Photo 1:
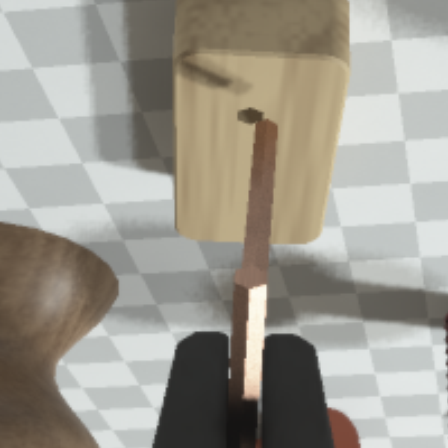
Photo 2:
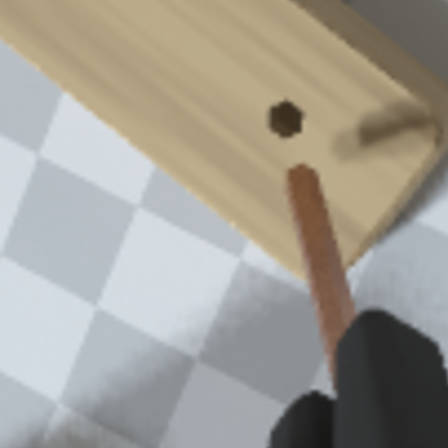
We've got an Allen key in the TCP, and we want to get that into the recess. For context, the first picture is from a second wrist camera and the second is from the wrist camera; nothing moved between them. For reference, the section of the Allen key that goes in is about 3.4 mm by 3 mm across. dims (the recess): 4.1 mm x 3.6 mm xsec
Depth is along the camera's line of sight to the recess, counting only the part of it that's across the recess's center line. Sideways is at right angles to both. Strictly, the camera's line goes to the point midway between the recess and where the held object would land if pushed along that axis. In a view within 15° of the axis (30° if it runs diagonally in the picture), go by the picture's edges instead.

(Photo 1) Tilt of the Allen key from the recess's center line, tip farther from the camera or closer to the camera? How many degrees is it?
24° farther

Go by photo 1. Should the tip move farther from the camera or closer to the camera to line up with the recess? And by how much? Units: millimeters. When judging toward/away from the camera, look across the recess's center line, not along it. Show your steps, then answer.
Photo 1: tip at (266, 128), recess at (250, 116)
Photo 2: tip at (300, 178), recess at (285, 119)
Let g be the gap along the axis, d the offset away from photo 1's camera, and s the offset to the right in photo 1
s ≈ 2.2 mm
In photo 1 it looks 1.6 mm out along the axis: 0.83 g + 0.56 d = 1.6
In photo 2 it looks 5.8 mm across the axis (down is positive): -0.89 d + 0.45 s = 5.8
Solving: g = 5.6 mm, d = -5.4 mm
So: 5.4 mm farther

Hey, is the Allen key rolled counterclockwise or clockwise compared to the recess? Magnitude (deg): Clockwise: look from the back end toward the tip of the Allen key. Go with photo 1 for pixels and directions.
Unclear from this view: somewhere between 8° clockwise and 24° counterclockwise. I'd look again from closer, or from another side.

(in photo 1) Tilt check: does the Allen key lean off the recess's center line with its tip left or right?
right

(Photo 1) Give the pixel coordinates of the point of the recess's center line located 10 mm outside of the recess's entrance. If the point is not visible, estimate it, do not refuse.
(248, 178)

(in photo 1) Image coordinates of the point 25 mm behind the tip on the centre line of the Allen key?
(257, 243)

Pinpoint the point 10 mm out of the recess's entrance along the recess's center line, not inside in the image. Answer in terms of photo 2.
(256, 135)

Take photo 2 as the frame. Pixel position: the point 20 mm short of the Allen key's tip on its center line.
(323, 263)

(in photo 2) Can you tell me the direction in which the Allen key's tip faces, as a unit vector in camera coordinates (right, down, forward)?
[-0.12, -0.35, 0.93]

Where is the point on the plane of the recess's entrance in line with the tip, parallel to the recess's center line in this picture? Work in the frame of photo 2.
(315, 168)

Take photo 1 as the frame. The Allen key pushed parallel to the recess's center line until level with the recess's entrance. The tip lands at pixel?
(267, 94)

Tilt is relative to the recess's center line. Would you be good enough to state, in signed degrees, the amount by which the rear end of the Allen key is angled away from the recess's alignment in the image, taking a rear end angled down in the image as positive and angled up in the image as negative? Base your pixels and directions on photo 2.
+21°

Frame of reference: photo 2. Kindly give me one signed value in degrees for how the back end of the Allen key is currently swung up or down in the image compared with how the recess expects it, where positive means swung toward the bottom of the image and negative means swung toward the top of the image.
+21°
